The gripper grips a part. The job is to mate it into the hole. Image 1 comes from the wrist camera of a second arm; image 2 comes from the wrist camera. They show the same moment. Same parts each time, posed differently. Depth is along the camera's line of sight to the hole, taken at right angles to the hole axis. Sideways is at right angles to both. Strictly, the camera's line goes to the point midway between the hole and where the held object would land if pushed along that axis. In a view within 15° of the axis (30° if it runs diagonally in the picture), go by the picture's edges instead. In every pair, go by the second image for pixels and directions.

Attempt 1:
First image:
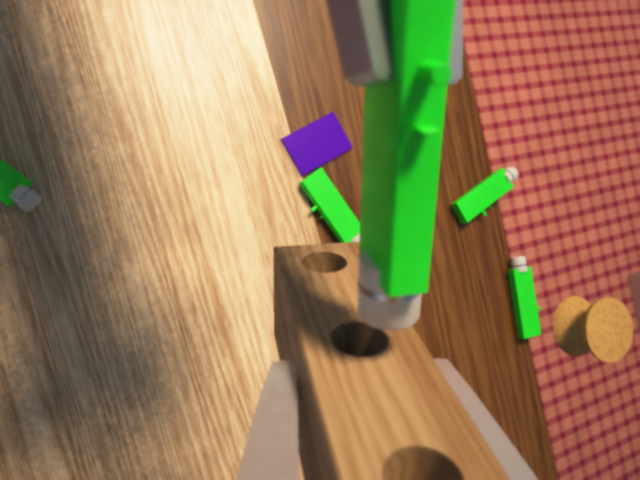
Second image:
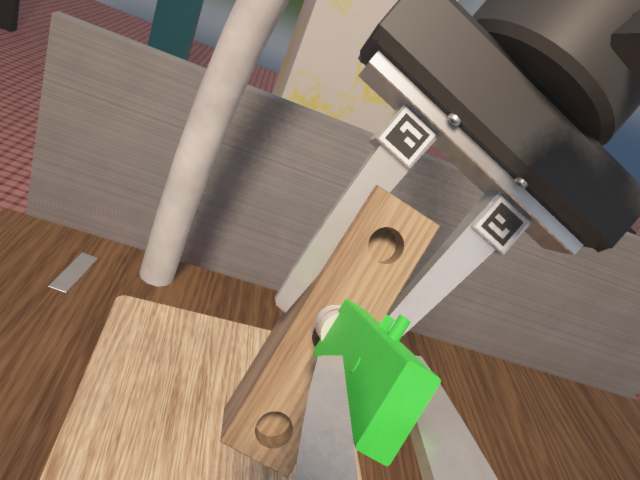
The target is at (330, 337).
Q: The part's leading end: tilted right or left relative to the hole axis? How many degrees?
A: 0.4° left
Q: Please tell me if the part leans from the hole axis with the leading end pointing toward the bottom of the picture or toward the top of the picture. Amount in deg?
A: 2.4° up
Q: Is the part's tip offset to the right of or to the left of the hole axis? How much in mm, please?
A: 0 mm
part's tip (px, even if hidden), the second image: (334, 323)
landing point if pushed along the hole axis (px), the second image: (329, 317)

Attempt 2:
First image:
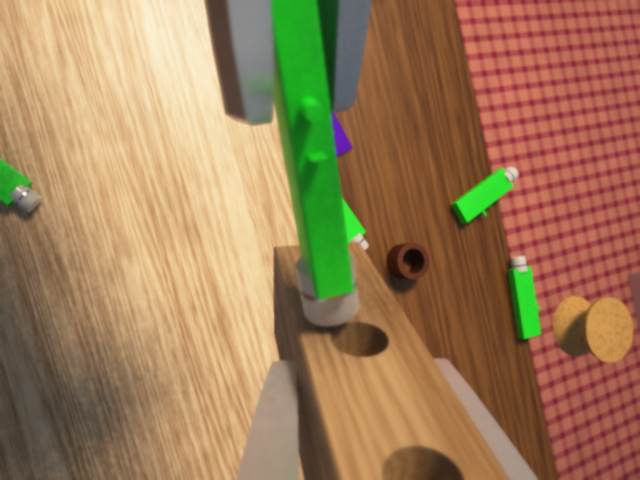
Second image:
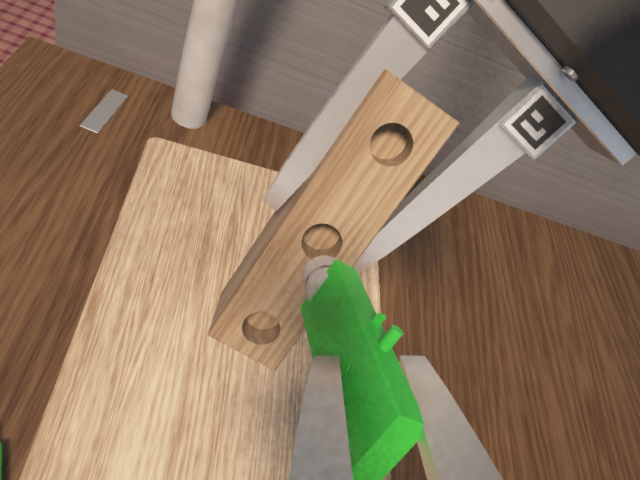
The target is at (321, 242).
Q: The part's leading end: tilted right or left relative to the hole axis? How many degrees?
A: 7.6° left
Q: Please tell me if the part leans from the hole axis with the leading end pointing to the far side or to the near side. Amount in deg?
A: 6.5° to the near side
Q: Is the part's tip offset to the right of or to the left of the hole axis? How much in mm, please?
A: 1 mm left
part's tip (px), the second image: (322, 272)
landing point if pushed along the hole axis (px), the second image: (321, 267)

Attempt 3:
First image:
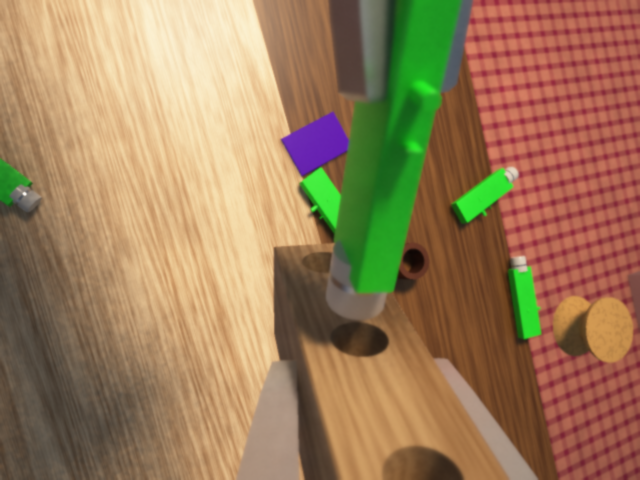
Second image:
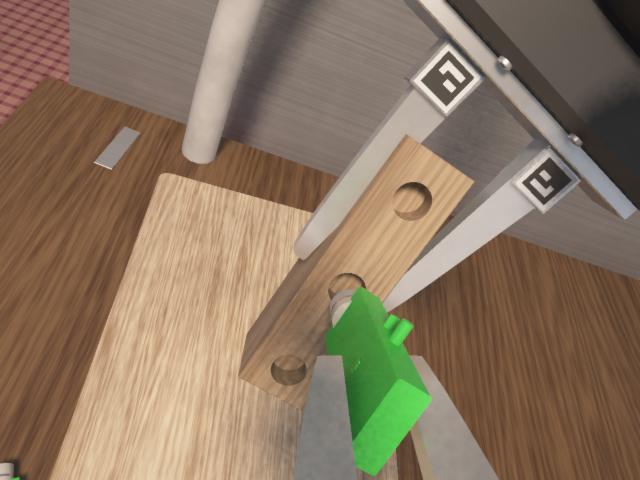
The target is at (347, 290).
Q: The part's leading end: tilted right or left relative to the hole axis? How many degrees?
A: 2.1° left
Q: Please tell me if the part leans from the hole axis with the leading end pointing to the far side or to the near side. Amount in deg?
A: 7.1° to the far side
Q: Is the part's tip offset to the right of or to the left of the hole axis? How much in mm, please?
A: 1 mm left
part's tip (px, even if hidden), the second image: (349, 307)
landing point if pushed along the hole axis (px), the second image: (346, 296)

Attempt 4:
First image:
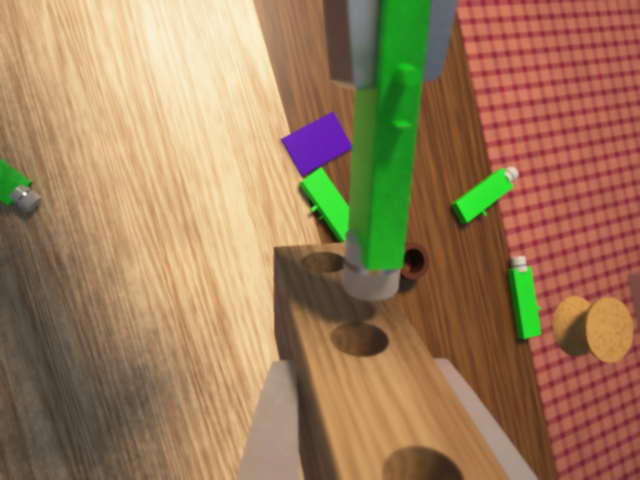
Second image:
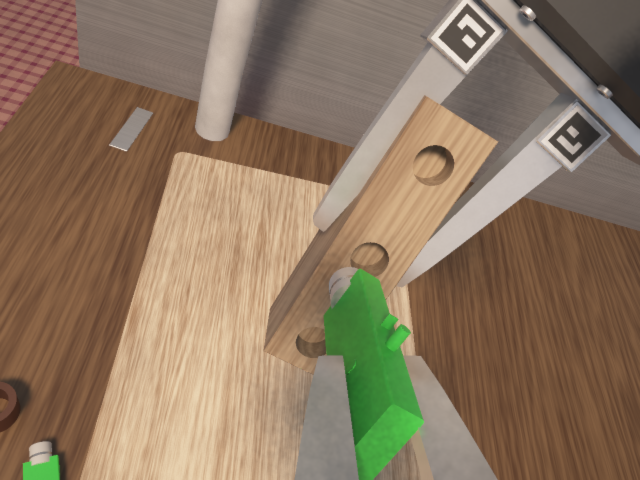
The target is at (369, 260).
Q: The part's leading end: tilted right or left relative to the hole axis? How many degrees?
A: 0.8° left
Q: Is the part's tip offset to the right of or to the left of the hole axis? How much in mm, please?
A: 9 mm left
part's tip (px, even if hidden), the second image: (348, 284)
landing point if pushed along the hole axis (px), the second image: (346, 273)

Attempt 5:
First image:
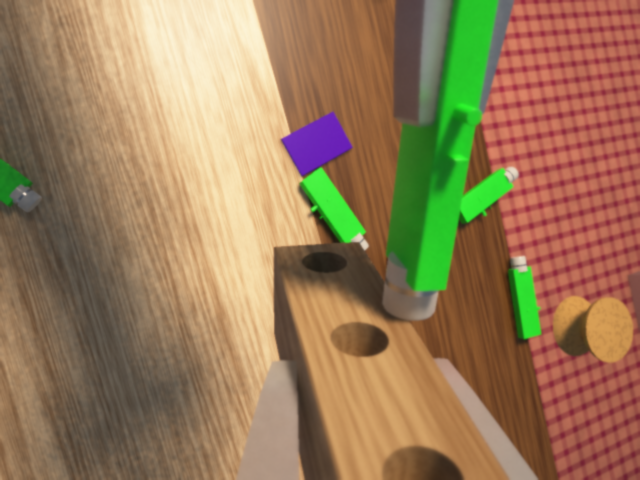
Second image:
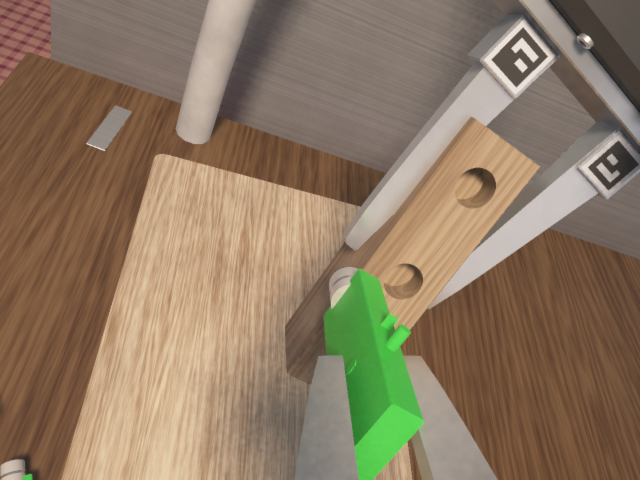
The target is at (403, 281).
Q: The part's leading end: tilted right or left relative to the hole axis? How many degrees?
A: 2.7° right
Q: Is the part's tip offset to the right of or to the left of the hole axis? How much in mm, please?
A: 18 mm left
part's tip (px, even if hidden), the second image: (348, 284)
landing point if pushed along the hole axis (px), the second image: (348, 283)

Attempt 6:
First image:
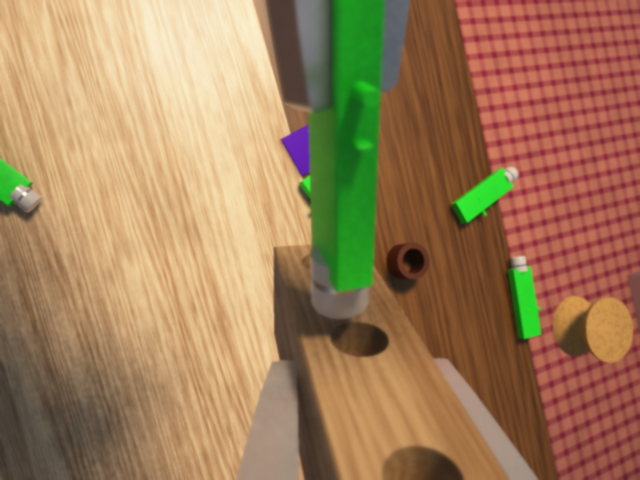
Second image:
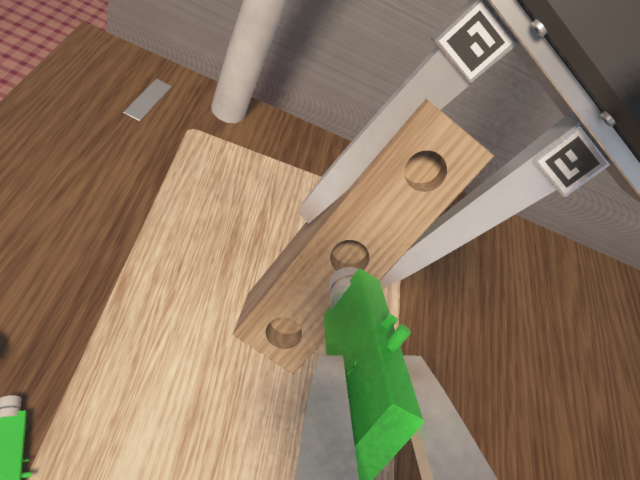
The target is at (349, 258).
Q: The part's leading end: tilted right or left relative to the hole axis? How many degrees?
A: 4.4° left
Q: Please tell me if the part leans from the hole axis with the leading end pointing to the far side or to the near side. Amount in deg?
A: 0.1° to the far side
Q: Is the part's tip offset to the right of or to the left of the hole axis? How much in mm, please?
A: 1 mm left
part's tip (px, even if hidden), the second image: (348, 284)
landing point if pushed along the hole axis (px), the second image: (348, 275)
